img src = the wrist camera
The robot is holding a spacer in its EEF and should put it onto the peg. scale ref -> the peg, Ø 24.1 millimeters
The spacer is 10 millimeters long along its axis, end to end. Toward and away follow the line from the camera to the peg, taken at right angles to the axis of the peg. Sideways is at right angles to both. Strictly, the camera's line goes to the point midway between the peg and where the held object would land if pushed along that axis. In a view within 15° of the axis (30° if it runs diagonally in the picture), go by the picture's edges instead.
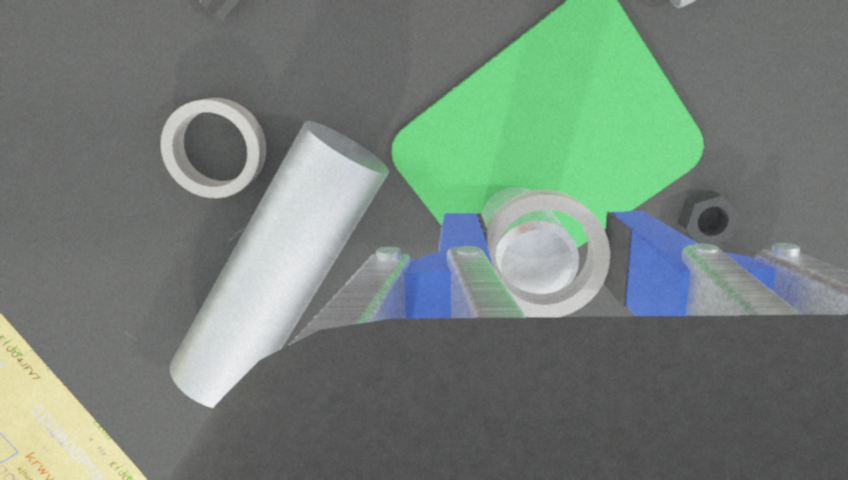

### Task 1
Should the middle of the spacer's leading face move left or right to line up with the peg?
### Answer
Left
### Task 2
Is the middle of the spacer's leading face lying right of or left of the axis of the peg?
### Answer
Right
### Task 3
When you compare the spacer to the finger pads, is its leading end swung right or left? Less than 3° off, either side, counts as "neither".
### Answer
Right
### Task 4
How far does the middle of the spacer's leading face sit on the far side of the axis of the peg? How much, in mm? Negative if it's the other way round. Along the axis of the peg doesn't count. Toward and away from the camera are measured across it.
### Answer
-5.2
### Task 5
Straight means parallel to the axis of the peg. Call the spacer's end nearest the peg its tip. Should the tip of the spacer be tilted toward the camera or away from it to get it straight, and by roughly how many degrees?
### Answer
Toward the camera, 6°
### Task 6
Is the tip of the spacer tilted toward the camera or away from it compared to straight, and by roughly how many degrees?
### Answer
Away from the camera, 6°
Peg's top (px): [537, 264]
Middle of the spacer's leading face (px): [541, 249]
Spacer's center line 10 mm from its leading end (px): [544, 257]
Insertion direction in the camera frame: [0.00, -0.29, 0.96]
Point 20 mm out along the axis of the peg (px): [550, 290]
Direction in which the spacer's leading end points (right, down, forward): [0.08, -0.21, 0.97]
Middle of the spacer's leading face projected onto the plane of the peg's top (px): [538, 244]
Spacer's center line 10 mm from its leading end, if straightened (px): [547, 261]
